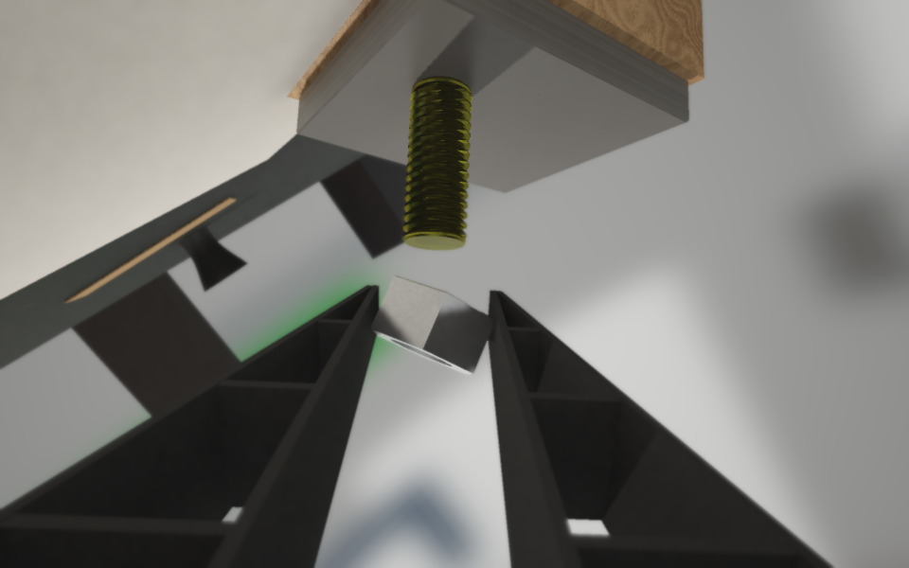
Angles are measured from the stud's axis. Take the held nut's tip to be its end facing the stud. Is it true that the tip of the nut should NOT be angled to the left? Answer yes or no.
no
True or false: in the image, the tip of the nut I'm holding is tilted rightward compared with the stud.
True
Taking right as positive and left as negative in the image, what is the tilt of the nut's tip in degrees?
21°
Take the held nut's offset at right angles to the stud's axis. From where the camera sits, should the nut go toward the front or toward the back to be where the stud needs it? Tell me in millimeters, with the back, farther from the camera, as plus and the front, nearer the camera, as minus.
-2.4 mm
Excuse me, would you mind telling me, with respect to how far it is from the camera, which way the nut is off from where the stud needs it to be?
Too far from the camera
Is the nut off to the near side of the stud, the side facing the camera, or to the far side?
far
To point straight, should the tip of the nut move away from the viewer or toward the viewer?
toward
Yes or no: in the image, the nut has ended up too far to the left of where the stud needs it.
No
